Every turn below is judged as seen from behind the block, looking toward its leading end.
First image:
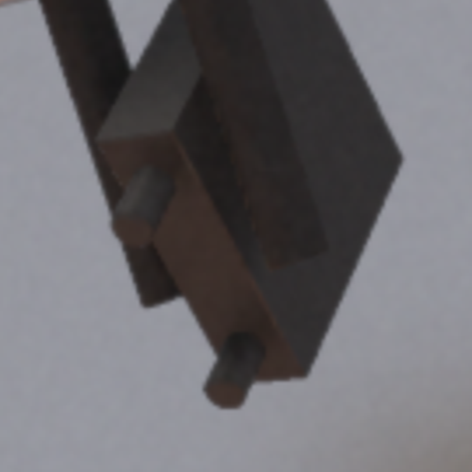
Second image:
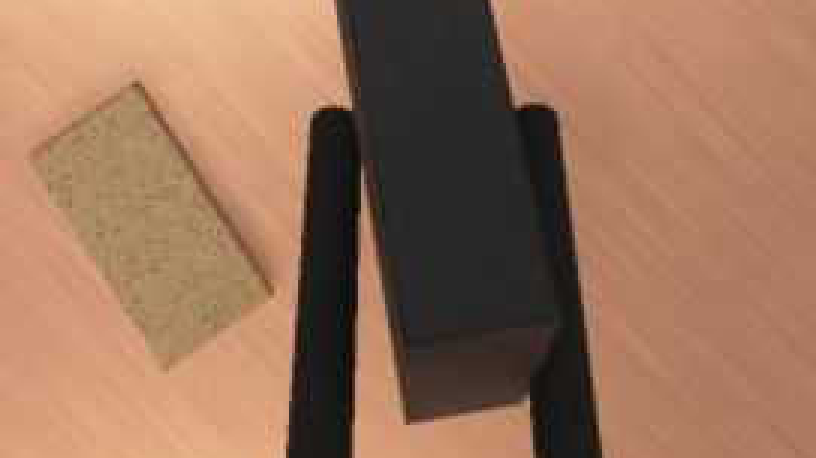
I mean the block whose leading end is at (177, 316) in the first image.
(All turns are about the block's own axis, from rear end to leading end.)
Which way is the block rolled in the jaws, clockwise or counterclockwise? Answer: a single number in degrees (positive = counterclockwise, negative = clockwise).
+9.5
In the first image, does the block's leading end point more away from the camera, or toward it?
Toward
